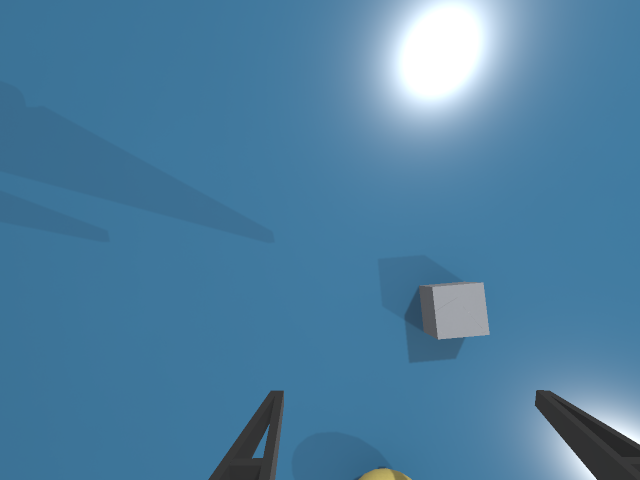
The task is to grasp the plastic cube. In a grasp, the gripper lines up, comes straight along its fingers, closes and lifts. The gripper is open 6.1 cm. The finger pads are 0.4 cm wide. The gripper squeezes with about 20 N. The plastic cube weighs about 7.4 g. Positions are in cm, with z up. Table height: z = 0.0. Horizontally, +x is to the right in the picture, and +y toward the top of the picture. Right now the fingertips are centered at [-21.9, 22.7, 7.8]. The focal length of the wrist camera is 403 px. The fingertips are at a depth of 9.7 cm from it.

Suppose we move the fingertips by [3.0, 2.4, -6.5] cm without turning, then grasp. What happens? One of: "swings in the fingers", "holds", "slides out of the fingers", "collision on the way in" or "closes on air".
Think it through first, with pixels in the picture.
Open fingertips: [370, 287] and [519, 288]
Their height above the table: 1.3 cm
Way in: clear.
The fingers overlap it by 0.8 cm from their tips.
Width at the pads: 2.0 cm
Once gripped, the pads press on it head-on.
Weight: about 7.4 g
Center of mass: [452, 308]
The pads can hold that.
Answer: holds

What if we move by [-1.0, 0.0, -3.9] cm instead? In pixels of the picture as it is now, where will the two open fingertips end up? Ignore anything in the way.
[263, 362] and [443, 362]

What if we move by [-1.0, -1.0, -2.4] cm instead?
[256, 407] and [460, 406]

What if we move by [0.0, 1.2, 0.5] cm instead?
[282, 352] and [545, 352]

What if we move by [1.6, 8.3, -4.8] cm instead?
[337, 133] and [498, 134]

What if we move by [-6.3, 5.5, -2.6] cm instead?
[89, 194] and [284, 195]

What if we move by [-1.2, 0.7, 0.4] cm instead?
[233, 370] and [493, 370]

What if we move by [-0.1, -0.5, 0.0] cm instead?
[279, 420] and [532, 419]
